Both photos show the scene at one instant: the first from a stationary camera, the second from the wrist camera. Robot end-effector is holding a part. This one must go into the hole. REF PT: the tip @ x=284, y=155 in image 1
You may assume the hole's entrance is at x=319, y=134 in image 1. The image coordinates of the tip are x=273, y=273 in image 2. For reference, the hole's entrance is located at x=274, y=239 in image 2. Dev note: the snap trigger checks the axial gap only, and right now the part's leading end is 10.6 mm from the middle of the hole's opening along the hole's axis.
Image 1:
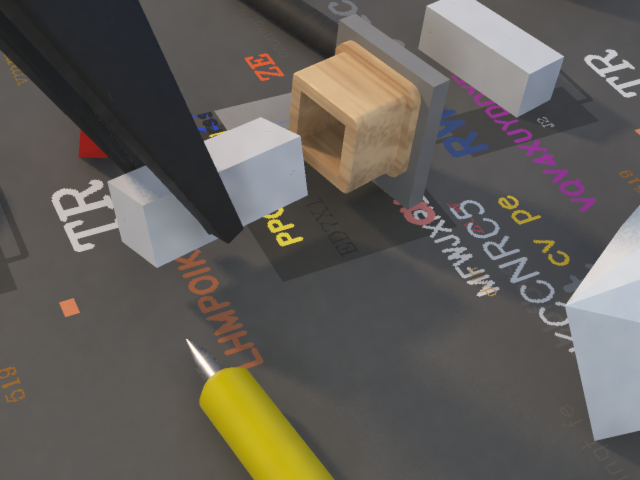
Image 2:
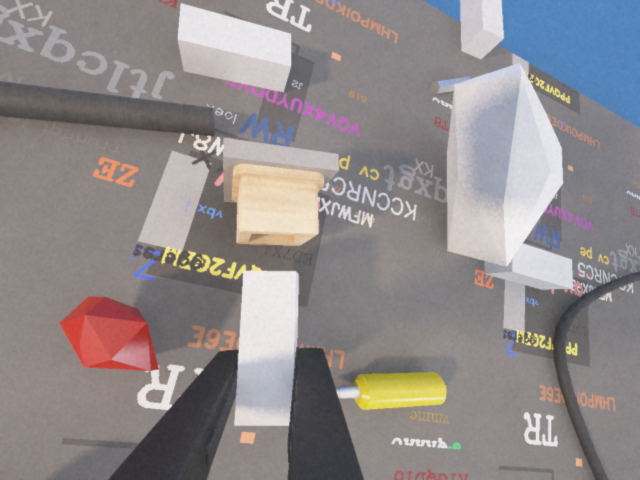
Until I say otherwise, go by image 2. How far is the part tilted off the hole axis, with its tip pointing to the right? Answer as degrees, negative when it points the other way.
2
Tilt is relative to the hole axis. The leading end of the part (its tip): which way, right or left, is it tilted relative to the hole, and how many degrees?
Right, 2°
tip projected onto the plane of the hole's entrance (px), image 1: x=318, y=139
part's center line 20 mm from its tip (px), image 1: x=212, y=188
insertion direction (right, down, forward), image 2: [-0.02, -0.98, 0.18]
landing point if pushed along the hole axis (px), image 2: x=273, y=240
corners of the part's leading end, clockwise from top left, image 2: x=243, y=271, x=295, y=271, x=298, y=274, x=254, y=274
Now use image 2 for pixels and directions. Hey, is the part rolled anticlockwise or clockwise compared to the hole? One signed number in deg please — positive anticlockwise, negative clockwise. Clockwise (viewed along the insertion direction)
17
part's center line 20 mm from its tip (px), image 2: x=270, y=339
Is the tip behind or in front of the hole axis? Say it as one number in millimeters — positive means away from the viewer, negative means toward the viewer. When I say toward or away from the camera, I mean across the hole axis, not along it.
1.5
